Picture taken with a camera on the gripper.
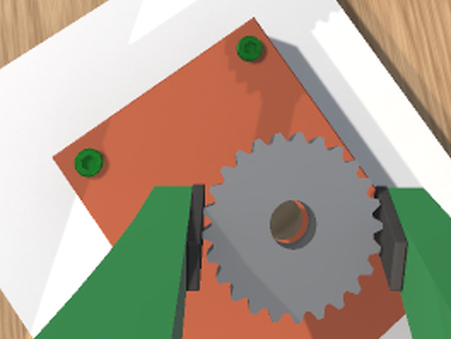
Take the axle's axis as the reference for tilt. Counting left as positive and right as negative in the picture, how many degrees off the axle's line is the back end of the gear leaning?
8°
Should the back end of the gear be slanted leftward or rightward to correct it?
It should be slanted rightward.
